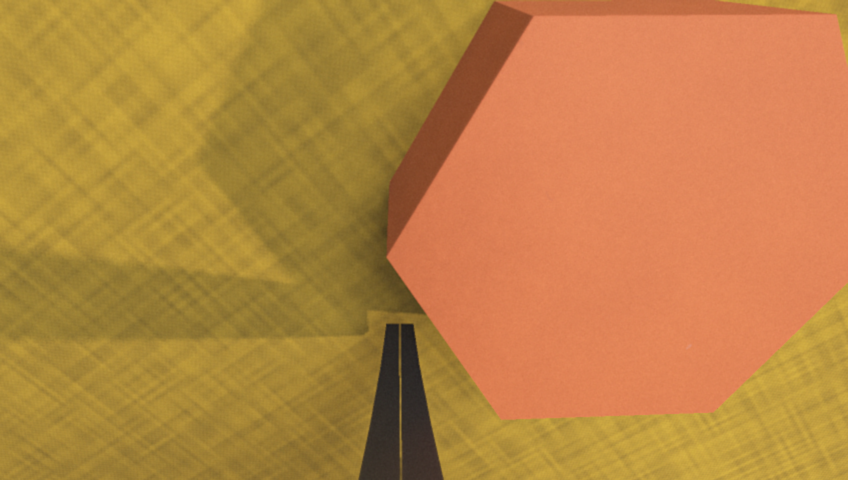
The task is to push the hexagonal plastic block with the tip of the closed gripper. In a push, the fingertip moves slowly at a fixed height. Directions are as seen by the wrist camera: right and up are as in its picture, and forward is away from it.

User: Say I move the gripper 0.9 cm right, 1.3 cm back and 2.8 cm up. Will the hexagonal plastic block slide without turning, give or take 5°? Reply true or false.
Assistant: false
